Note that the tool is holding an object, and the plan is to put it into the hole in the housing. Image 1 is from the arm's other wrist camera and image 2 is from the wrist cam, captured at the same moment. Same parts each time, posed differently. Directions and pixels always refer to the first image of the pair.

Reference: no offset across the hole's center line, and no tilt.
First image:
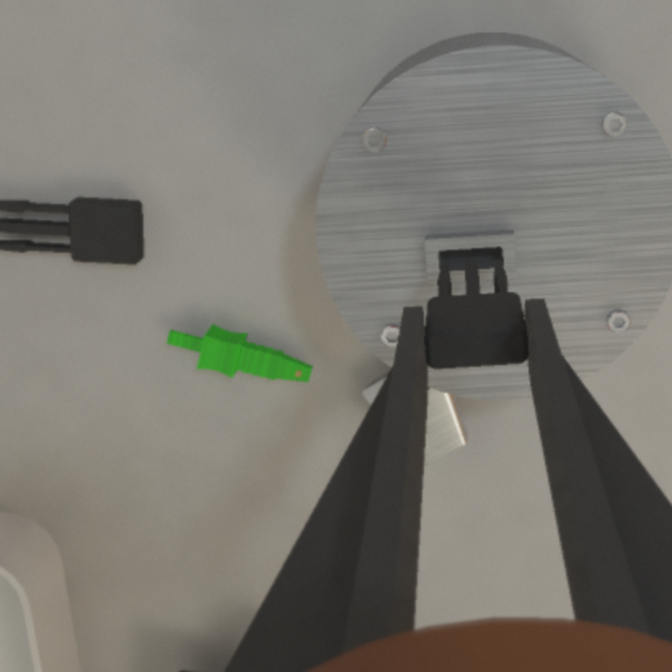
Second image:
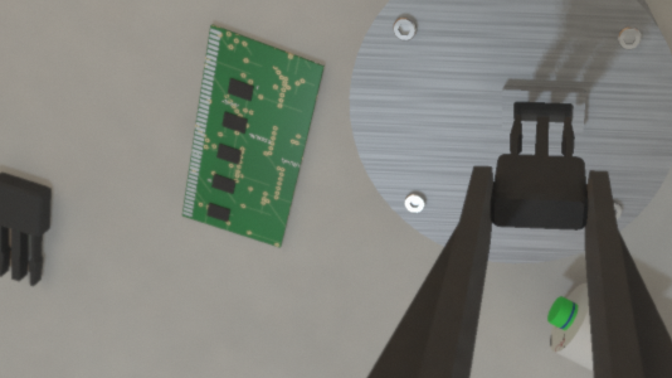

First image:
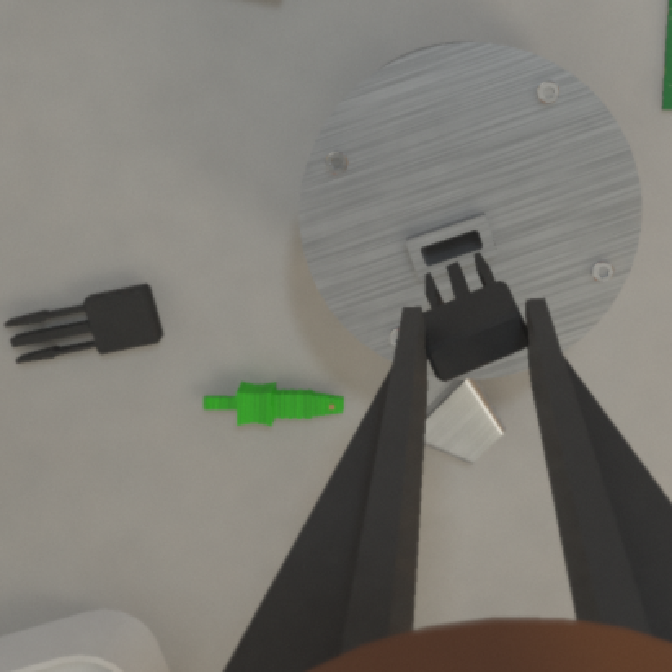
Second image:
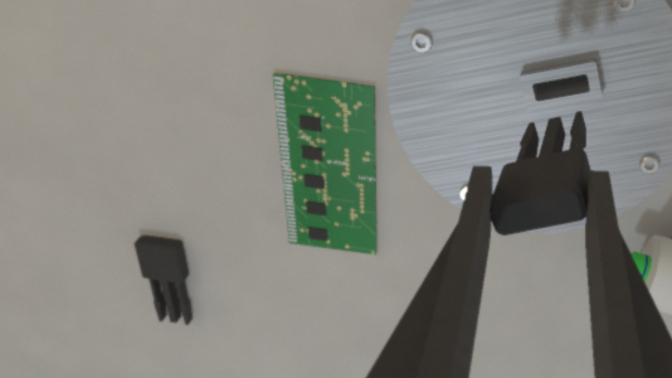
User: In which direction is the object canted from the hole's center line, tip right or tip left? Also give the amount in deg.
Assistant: Left, 3 deg
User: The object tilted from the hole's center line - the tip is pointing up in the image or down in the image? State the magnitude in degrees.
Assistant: Up, 3 deg
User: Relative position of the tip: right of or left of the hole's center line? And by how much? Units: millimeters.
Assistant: 0 mm
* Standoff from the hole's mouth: 27 mm

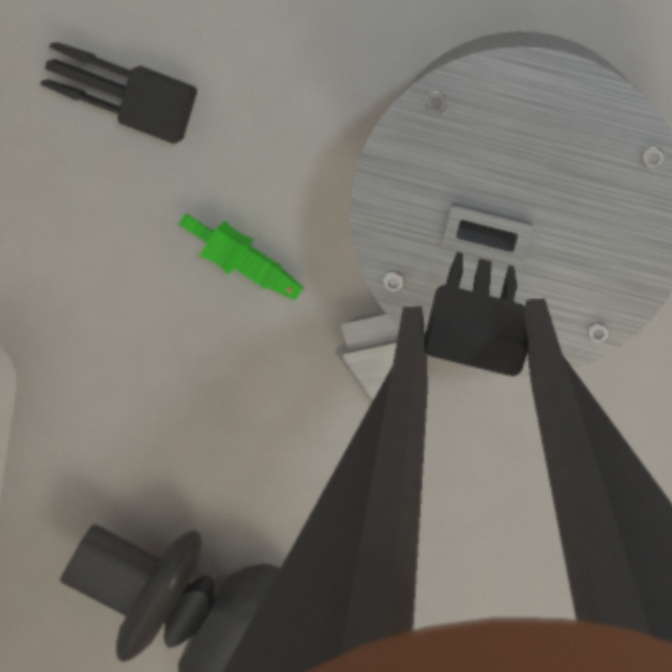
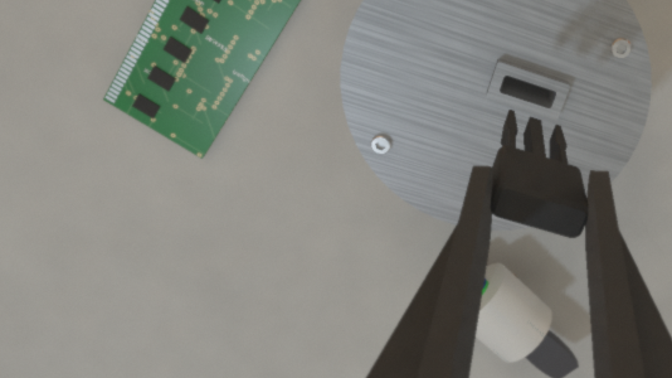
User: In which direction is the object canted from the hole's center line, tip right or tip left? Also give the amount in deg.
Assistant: 0 deg
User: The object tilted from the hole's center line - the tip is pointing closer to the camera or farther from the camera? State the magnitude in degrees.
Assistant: 0 deg
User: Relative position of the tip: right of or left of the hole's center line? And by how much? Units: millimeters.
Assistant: 0 mm
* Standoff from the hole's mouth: 29 mm
